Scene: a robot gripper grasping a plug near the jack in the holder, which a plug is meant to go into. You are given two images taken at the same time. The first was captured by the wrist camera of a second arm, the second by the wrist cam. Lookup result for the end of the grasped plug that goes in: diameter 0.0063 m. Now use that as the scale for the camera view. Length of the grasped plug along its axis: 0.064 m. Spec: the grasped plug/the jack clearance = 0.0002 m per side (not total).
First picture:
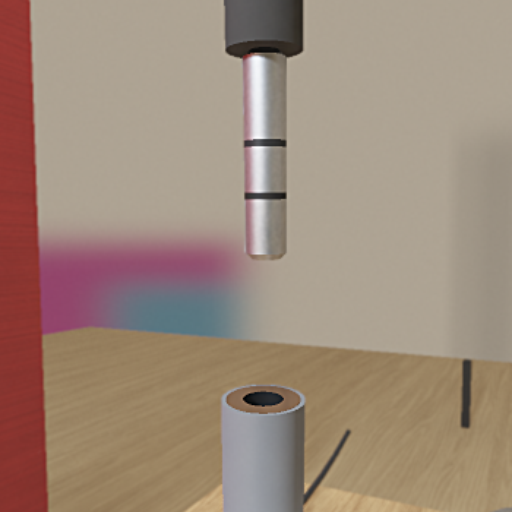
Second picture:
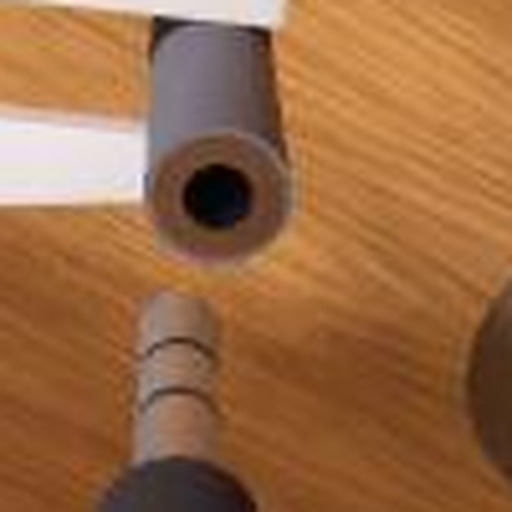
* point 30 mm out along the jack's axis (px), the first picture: (263, 219)
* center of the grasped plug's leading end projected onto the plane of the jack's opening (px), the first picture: (265, 407)
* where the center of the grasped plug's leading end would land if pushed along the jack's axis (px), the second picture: (179, 198)
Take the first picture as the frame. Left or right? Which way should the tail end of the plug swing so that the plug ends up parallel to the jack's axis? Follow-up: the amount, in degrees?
right, 0.5 degrees
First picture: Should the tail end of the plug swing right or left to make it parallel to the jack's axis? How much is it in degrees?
right, 0.5 degrees
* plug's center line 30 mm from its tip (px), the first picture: (264, 50)
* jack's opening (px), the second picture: (218, 197)
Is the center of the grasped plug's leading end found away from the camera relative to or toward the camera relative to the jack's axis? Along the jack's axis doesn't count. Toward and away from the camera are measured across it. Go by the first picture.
toward
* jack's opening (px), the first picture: (263, 398)
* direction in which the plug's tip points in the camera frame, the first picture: [0.01, 0.98, 0.19]
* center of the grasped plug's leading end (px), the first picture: (266, 258)
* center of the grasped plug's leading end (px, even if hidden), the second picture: (180, 320)
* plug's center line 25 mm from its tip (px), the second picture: (178, 488)
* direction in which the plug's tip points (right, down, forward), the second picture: [0.02, -0.28, 0.96]
